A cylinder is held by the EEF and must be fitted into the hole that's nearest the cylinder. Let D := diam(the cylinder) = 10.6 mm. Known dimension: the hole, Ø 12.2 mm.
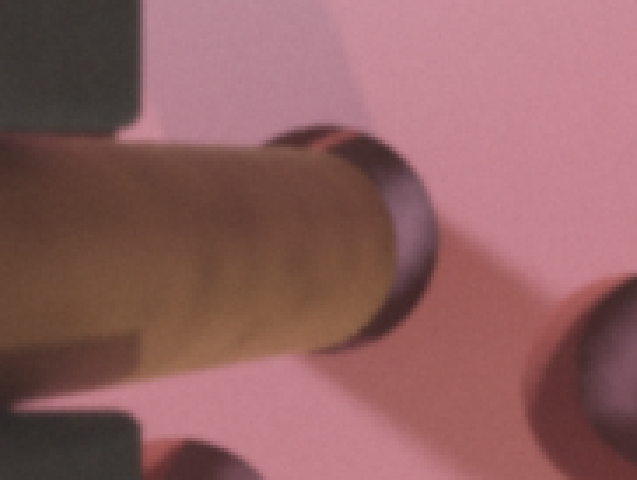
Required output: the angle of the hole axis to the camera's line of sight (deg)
28
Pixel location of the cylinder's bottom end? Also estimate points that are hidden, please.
(302, 249)
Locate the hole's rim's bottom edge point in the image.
(332, 353)
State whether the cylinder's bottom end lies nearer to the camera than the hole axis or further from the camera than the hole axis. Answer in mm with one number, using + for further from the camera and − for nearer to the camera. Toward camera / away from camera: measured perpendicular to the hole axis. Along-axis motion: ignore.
+0.6
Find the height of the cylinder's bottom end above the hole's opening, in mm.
1.1
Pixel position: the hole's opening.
(324, 239)
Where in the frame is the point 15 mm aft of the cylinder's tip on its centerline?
(116, 262)
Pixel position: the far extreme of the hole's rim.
(210, 247)
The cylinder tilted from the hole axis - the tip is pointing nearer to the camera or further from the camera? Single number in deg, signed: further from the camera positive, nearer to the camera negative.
0
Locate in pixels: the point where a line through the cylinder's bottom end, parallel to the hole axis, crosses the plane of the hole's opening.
(314, 248)
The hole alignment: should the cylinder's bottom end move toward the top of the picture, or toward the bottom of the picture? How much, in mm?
0.5 mm up
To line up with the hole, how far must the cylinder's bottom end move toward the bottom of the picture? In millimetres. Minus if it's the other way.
-0.5
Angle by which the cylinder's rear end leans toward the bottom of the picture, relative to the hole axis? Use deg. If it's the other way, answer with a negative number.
0
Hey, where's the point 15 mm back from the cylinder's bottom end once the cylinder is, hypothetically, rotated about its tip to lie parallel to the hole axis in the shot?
(116, 263)
